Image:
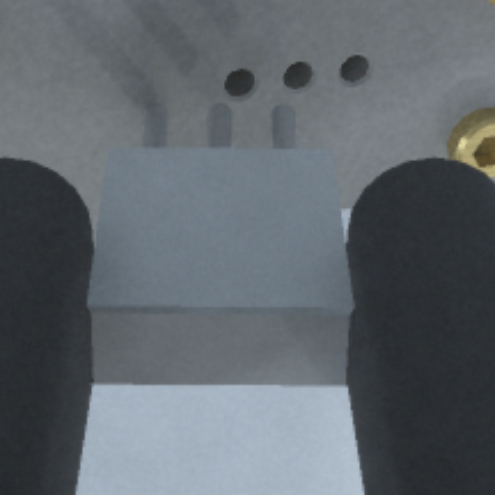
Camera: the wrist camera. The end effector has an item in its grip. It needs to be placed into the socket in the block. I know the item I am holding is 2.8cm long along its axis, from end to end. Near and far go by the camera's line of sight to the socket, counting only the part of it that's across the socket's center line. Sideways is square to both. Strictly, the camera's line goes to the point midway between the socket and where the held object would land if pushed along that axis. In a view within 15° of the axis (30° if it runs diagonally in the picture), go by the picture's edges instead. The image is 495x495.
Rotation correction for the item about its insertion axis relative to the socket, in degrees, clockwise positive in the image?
+2

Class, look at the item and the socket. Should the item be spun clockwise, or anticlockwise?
clockwise

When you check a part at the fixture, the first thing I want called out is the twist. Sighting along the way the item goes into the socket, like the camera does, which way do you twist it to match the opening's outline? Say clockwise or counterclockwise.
clockwise

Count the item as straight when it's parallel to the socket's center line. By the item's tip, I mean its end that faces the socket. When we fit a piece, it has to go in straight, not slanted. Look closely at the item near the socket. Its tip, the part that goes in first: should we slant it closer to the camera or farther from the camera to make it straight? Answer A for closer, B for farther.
A

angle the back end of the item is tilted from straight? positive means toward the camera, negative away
+11°

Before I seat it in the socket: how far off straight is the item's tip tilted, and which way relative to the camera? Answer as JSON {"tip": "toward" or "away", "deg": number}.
{"tip": "away", "deg": 11}

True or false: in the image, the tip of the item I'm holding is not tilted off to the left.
True

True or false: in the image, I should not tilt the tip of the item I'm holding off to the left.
False

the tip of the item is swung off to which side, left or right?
right

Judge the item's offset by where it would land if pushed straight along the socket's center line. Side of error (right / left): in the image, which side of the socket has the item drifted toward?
Left

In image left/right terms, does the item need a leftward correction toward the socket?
No
